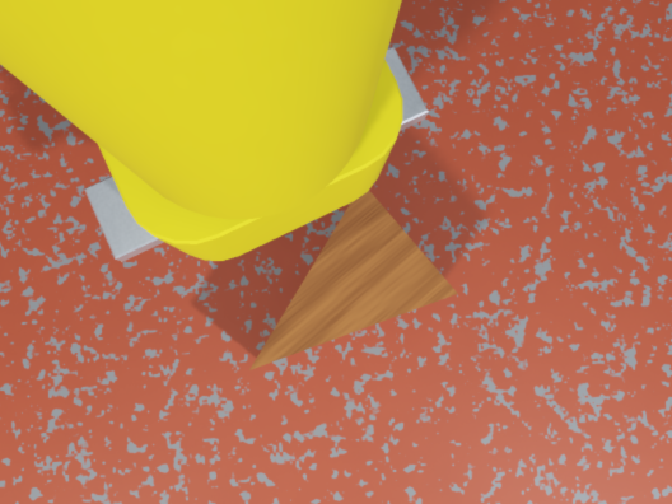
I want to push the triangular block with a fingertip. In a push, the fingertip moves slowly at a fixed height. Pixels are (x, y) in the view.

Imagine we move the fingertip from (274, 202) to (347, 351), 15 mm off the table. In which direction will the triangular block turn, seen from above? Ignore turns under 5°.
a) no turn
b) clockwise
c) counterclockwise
c
